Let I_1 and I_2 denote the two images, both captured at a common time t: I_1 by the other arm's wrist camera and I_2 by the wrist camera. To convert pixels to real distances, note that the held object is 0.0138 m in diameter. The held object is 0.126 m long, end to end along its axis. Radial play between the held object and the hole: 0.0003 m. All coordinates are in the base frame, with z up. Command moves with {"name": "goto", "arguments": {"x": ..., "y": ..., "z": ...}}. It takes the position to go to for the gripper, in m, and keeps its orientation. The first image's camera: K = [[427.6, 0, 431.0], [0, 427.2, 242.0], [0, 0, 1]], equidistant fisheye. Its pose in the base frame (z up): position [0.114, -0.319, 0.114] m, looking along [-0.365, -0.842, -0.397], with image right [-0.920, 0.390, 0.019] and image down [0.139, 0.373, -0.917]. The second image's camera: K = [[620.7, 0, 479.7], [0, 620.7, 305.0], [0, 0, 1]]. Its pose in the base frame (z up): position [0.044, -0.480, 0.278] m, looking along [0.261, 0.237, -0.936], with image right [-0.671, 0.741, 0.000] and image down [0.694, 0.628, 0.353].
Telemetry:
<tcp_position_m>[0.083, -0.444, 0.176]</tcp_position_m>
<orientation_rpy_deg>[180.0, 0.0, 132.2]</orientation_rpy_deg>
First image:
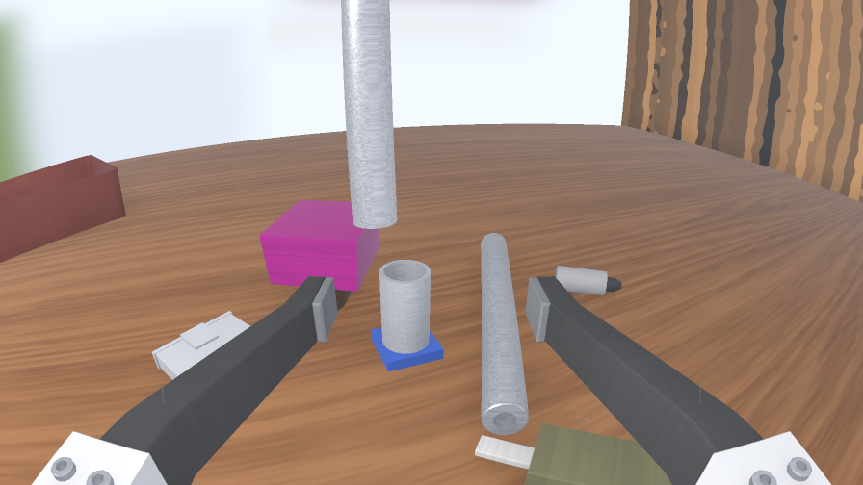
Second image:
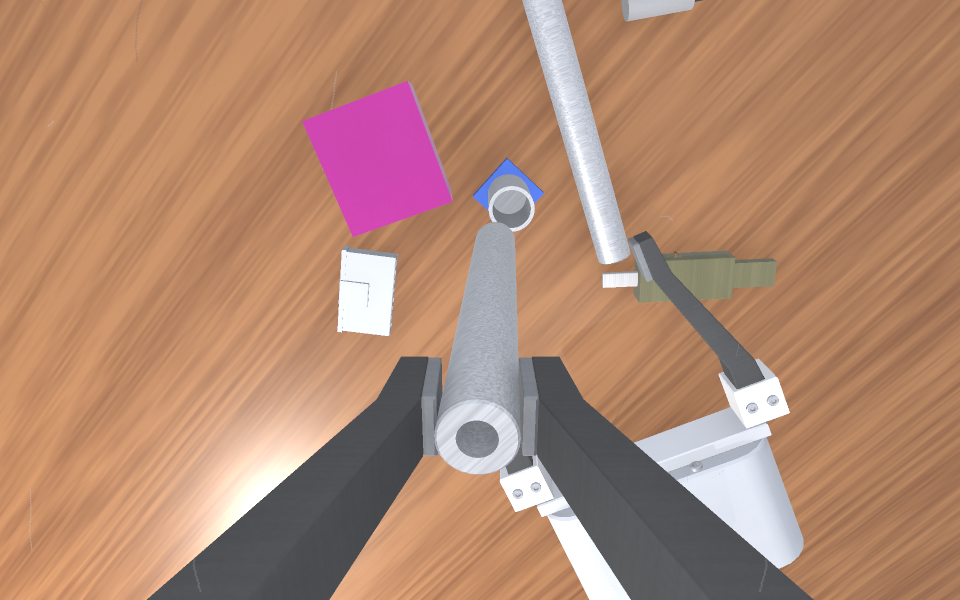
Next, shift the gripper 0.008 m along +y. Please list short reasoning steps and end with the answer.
Now at [0.083, -0.444, 0.176]
Move by [0.000, 0.008, 0.000]
x: 0.083 + 0.000 = 0.083
y: -0.444 + 0.008 = -0.436
z: 0.176 + 0.000 = 0.176
Answer: {"name": "goto", "arguments": {"x": 0.083, "y": -0.436, "z": 0.176}}
